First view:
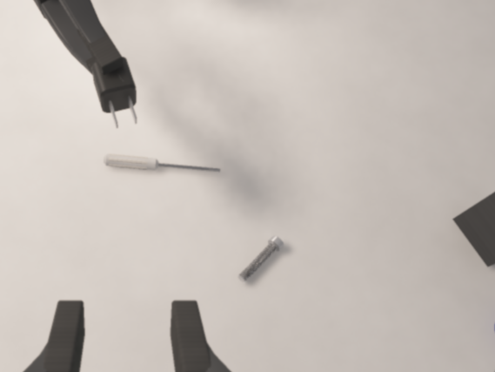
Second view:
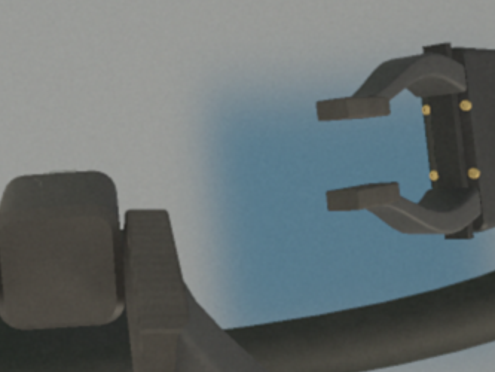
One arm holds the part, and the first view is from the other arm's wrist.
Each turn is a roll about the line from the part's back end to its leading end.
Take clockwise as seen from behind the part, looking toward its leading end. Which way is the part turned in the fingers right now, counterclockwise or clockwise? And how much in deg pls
counterclockwise, 5°
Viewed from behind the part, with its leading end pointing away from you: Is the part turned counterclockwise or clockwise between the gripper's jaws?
counterclockwise
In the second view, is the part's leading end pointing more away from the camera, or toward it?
away
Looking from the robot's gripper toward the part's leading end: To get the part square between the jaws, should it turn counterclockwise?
no
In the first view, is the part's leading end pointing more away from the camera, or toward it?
toward
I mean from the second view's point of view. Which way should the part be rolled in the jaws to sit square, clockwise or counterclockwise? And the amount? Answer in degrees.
clockwise, 5°
